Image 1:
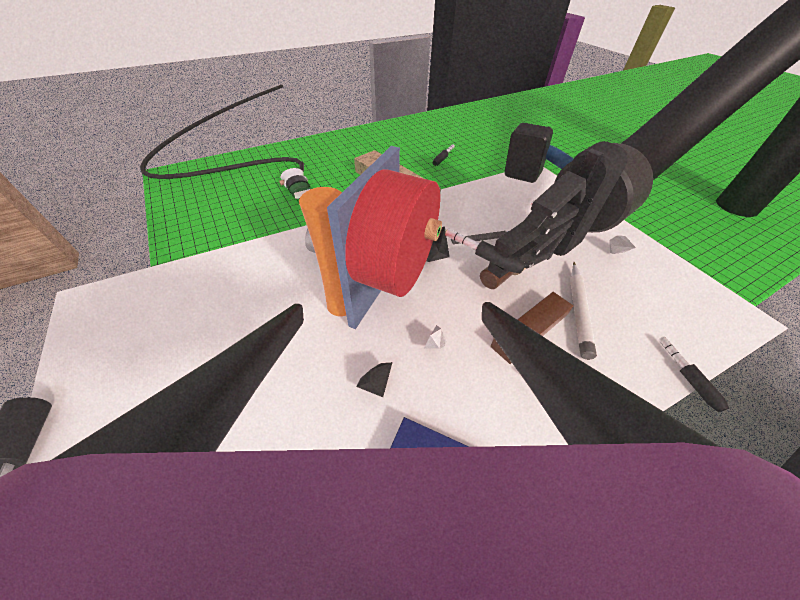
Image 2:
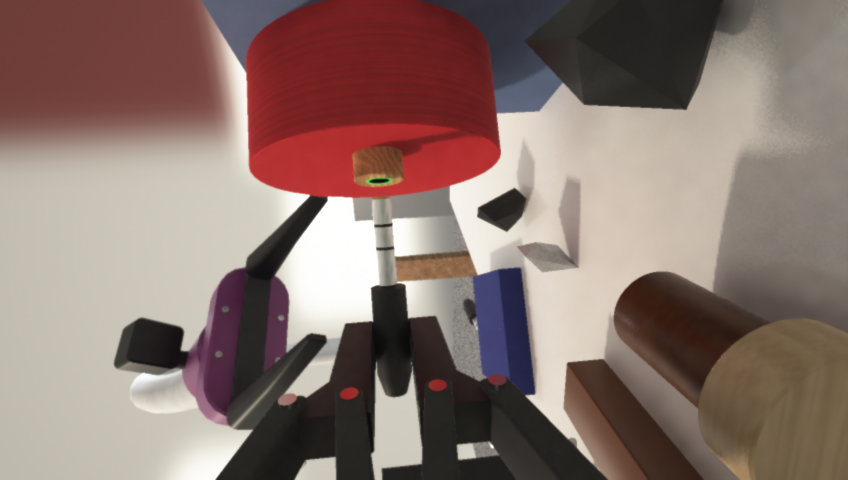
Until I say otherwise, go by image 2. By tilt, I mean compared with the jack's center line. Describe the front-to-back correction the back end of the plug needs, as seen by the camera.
Leaning toward the camera

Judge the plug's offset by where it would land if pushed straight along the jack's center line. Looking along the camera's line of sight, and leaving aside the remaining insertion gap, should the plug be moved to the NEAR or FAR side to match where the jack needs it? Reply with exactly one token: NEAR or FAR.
FAR

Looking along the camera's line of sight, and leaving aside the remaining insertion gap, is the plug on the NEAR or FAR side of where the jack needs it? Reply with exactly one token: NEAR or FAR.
NEAR

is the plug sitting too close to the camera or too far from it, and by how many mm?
too close to the camera, 2.3 mm
